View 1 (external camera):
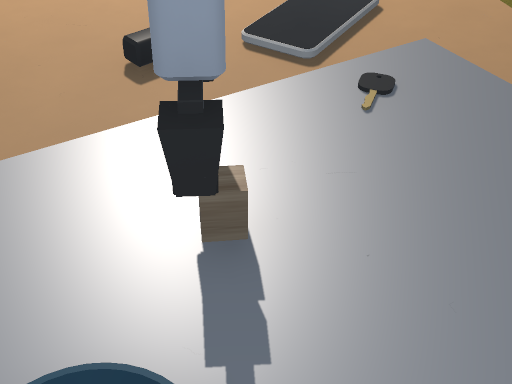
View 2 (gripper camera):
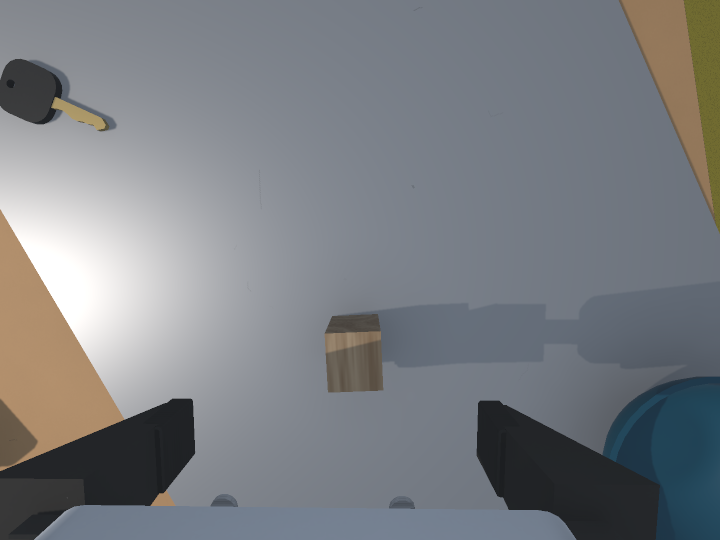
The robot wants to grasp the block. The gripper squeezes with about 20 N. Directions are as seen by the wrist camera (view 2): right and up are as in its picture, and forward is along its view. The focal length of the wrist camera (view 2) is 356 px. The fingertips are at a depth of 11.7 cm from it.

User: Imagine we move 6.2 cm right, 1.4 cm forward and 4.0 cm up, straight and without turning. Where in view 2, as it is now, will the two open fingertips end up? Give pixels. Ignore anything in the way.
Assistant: (380, 302) and (634, 303)

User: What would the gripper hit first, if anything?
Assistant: Nothing

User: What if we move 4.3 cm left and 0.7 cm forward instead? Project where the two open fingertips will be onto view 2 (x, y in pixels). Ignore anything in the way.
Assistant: (81, 417) and (347, 419)

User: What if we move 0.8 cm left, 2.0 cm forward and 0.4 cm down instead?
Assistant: (198, 413) and (439, 415)

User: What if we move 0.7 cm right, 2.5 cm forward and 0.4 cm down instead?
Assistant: (242, 408) and (474, 410)

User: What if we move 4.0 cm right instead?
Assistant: (314, 426) and (598, 428)

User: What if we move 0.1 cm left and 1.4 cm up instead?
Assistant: (192, 384) and (474, 386)

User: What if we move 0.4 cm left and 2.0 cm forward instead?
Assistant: (208, 403) and (448, 404)

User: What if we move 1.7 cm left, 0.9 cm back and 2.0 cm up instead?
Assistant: (123, 374) and (429, 376)
